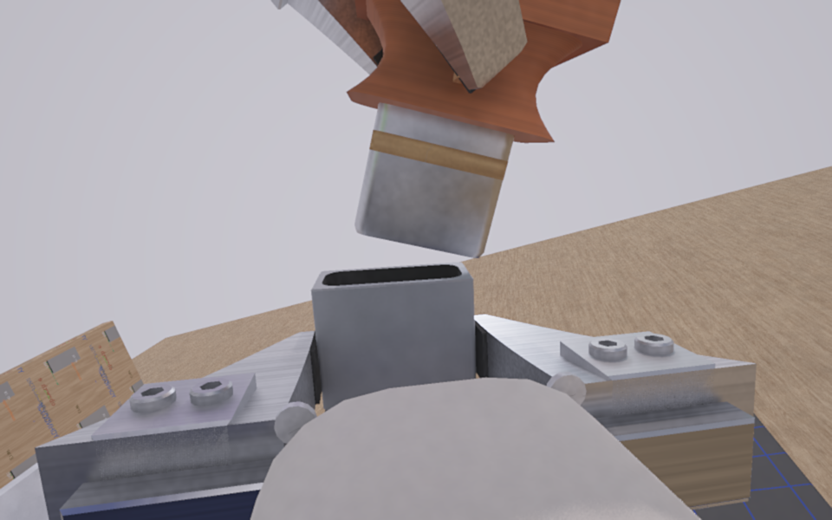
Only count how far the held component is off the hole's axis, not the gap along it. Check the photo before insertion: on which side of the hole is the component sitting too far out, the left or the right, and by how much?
The right, 6.5 mm

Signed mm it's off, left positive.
-6.5 mm

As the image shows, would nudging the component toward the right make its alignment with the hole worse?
Yes

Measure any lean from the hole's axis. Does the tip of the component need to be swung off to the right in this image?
Yes.

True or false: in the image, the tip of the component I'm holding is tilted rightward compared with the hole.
False
